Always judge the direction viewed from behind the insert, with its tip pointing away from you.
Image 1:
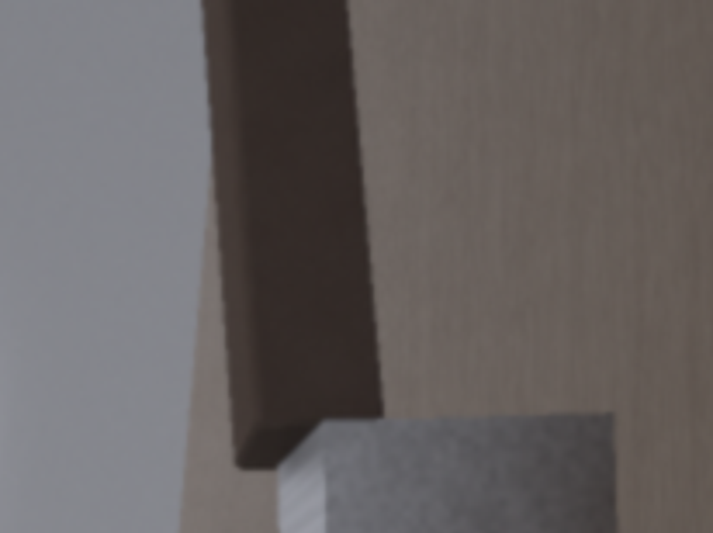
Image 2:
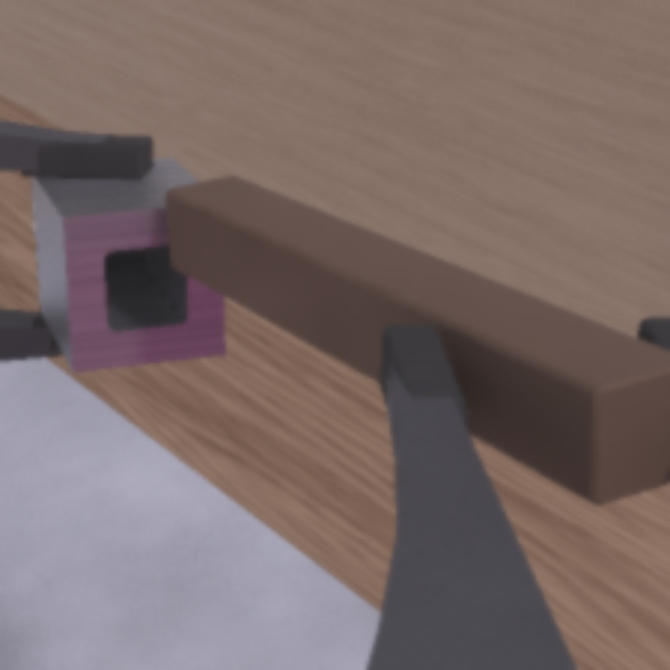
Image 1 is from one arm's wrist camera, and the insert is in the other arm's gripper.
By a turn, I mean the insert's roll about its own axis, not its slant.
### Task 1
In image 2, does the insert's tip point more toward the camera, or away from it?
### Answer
Away
